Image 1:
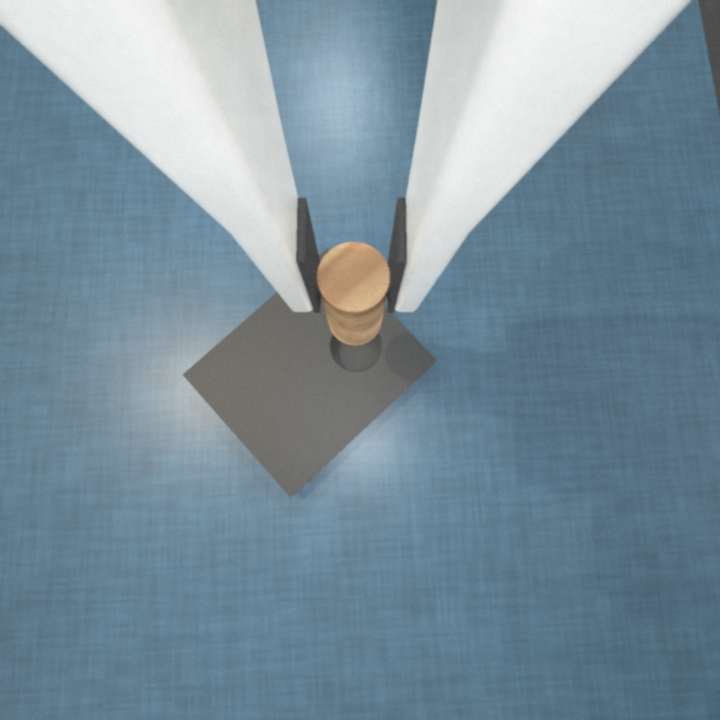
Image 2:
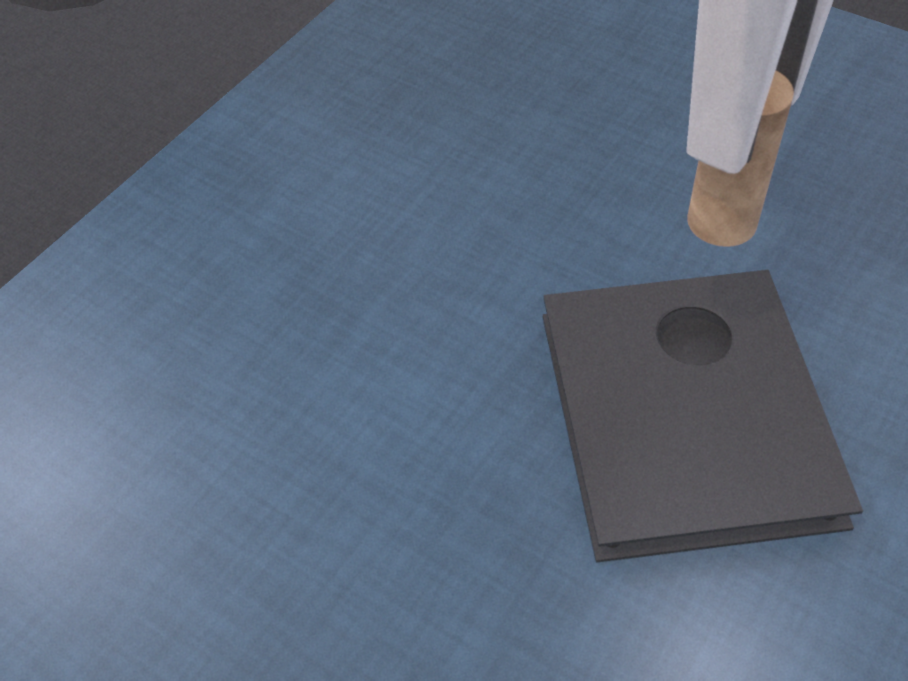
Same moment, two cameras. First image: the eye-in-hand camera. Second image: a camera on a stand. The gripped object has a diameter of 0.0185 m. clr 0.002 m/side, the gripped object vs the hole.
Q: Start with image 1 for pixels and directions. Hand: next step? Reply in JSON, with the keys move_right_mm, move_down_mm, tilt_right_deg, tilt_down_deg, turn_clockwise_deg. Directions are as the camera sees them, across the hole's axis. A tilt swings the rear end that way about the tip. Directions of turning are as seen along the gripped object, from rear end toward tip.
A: {"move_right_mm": -0.1, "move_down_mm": -0.3, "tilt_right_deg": 0, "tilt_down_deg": 0, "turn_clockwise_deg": 0}
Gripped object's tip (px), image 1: (355, 319)
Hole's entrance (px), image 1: (355, 345)
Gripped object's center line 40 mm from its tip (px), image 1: (353, 282)
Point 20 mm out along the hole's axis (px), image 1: (355, 336)
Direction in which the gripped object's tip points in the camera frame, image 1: [0.00, 0.16, 0.99]
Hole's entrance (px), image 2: (694, 334)
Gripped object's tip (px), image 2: (722, 220)
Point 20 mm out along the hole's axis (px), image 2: (704, 291)
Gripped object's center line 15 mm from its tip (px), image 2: (731, 180)
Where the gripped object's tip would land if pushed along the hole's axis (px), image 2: (695, 334)
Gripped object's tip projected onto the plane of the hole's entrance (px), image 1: (356, 346)
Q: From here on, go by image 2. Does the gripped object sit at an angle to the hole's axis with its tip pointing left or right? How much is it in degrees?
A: 0°
